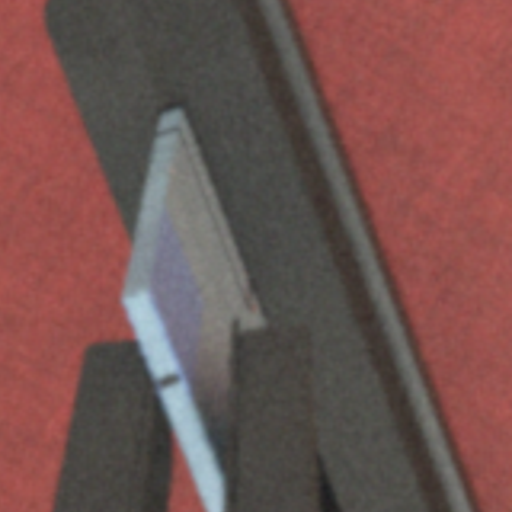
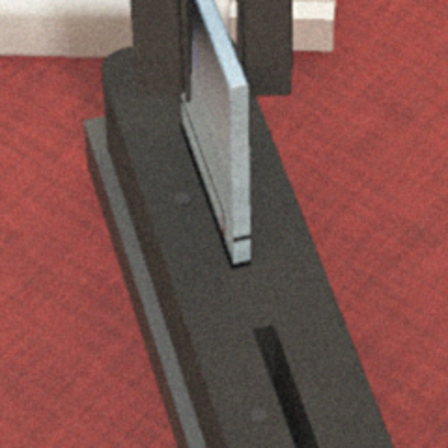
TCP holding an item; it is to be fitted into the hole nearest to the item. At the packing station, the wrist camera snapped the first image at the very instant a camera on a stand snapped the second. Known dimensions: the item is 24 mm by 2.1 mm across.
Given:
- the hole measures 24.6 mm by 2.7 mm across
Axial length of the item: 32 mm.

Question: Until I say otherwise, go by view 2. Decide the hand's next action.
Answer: It's lined up and straight, so slide it straight in.

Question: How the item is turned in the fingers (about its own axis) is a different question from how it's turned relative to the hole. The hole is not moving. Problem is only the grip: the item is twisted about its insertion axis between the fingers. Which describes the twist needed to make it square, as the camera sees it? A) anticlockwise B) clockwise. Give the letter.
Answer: B

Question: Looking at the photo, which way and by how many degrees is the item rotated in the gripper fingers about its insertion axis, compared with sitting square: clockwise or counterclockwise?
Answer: counterclockwise, 17°
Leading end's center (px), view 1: [214, 218]
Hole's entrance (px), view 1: [212, 215]
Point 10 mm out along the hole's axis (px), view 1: [206, 270]
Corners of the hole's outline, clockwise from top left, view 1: [157, 109], [182, 100], [267, 318], [242, 328]
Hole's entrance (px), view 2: [214, 193]
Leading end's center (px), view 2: [215, 189]
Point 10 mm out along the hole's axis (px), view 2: [212, 140]
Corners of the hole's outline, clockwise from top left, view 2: [178, 124], [199, 120], [252, 265], [230, 270]
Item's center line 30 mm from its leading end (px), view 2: [210, 23]
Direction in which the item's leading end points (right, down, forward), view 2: [0.04, 0.69, 0.72]
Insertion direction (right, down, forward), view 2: [0.04, 0.69, 0.72]
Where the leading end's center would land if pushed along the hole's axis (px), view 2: [215, 192]
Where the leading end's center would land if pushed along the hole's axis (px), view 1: [214, 214]
